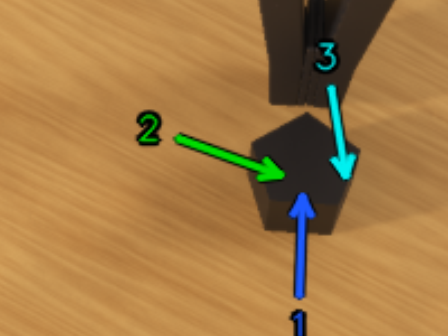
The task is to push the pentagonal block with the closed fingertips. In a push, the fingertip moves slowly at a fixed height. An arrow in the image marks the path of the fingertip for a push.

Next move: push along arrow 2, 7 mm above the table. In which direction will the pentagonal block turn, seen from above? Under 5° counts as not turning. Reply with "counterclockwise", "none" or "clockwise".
none

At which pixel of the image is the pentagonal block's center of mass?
[302, 177]

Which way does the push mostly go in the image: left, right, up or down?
right
